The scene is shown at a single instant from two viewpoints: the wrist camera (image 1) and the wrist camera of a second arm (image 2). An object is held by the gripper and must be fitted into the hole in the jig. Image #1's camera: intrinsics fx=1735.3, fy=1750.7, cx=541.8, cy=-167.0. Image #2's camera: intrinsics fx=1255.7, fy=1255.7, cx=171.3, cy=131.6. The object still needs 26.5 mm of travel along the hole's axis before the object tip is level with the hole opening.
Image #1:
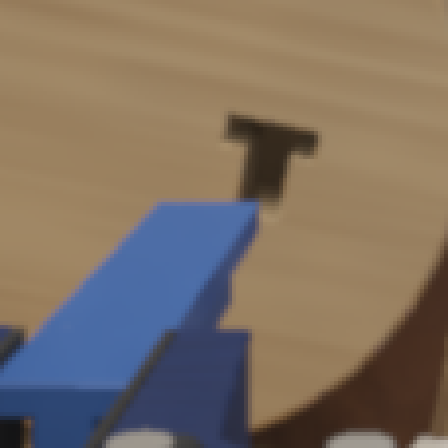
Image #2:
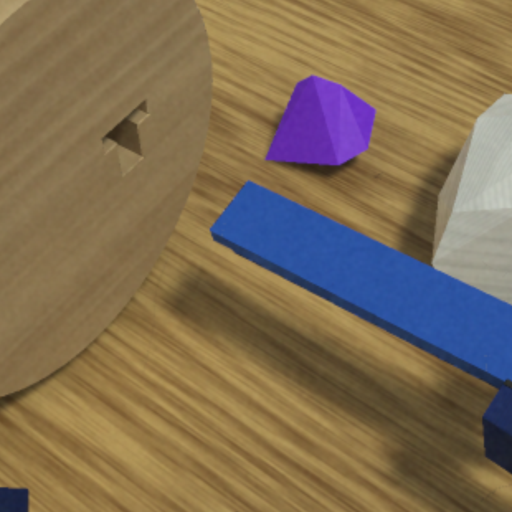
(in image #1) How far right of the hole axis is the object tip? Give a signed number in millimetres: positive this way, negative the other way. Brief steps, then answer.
Tip at [209, 251], hole at [265, 169]
Gap along the axis ≈ 26.5 mm
Pushed straight in, it lands at [244, 201]
Its miss has a component of 21.2 px left
Scale that way ≈ 7.24 px/mm
Offset = 21.2 / 7.24 = 2.9 mm
Answer: -2.9
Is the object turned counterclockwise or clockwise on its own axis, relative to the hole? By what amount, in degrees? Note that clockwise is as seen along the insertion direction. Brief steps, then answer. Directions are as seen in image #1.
Across its tip, its midline runs from [163, 251] to [256, 252]
Matched to the hole, that would run from [164, 242] to [255, 261]
So it's rolled about 11° counterclockwise
Answer: counterclockwise, 11 deg
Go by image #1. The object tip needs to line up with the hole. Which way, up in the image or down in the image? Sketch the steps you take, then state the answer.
Tip at [209, 251], hole at [265, 169]
Gap along the axis ≈ 26.5 mm
Pushed straight in, it lands at [244, 201]
Its miss has a component of 32.2 px down in the image
Scale that way ≈ 7.26 px/mm
Offset = 32.2 / 7.26 = 4.4 mm
Answer: up
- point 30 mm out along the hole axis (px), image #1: [228, 222]
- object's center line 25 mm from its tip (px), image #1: [169, 308]
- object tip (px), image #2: [234, 222]
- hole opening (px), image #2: [129, 143]
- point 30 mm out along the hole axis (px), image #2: [254, 205]
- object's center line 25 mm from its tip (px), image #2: [348, 280]
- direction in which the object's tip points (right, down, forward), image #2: [-0.77, -0.36, 0.52]
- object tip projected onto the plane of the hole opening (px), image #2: [125, 167]
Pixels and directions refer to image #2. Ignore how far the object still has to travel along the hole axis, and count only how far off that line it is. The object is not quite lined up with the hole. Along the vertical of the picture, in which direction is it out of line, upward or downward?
Downward
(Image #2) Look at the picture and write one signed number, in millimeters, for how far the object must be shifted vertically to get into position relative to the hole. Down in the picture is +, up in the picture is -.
-4.4 mm
